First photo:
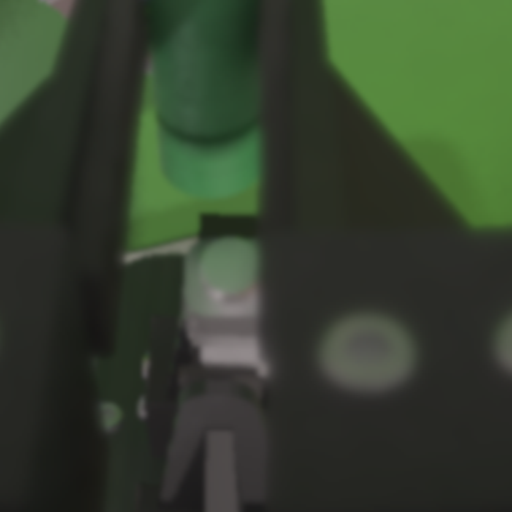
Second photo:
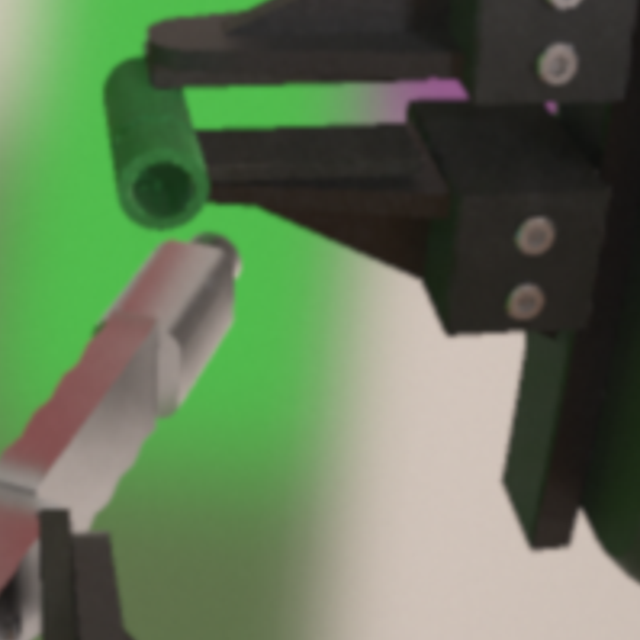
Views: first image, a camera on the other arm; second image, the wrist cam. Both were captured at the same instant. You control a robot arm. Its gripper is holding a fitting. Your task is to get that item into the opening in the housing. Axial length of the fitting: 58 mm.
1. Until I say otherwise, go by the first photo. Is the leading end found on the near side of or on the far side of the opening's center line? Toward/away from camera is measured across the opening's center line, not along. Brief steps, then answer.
The first photo: leading end at (230,265), opening at (211,159)
The second photo: leading end at (213,257), opening at (162,190)
Let g be the gap along the axis, d the offset away from the first photo's camera, and s the offset to the right in the first photo
s ≈ 1.2 mm
In the first photo it looks 9.7 mm out along the axis: 0.67 g - 0.75 d + 0.01 s = 9.7
In the second photo it looks 3.2 mm across the axis (right is positive): -0.97 d - 0.26 s = 3.2
Solving: g = 10.4 mm, d = -3.6 mm
So: near side
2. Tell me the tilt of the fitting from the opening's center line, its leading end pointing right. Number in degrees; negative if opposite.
-1
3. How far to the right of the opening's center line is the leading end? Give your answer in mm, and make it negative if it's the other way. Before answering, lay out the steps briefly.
Leading end at (230,265), opening at (211,159)
Gap along the axis ≈ 10.4 mm
Pushed straight in, it lands at (227,191)
Its miss has a component of 14.0 px right
Scale that way ≈ 12.13 px/mm
Offset = 14.0 / 12.13 = 1.2 mm
So: 1.2
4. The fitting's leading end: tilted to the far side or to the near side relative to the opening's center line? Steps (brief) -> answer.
Leading end at (230,265)
50 mm back along its center line: (239,343)
If it were straight, that would be at (242,510)
The difference has a component of 147.9 px to the far side
At about 6.87 px/mm, that's 147.9 / 6.87 = 21.5 mm
Its back end leans asin(21.5 / 50) = 25° that way, so its leading end points to the near side
So: near side
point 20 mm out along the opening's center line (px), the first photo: (219,295)
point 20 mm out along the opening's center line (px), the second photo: (185,302)
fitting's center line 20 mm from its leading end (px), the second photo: (131,374)
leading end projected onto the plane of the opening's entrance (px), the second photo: (199,202)
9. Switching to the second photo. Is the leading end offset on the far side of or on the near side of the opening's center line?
far side
